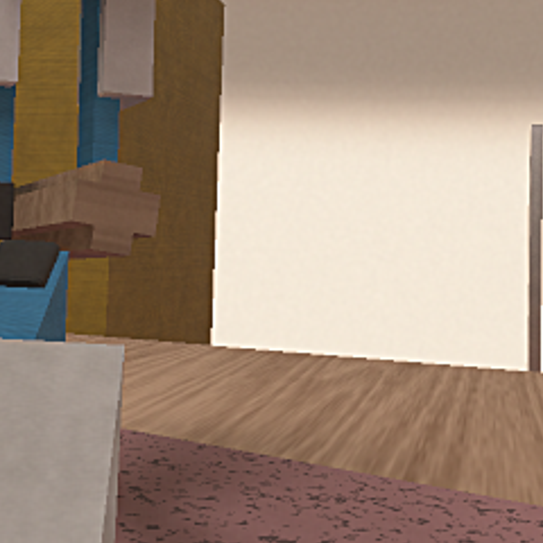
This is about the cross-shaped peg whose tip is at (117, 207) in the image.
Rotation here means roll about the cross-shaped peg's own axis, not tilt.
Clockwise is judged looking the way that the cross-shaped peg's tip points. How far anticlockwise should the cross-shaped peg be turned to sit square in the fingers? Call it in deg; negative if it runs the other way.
-8
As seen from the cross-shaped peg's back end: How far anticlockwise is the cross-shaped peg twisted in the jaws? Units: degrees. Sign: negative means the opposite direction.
+8
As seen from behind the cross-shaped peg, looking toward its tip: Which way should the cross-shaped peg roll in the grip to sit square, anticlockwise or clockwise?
clockwise
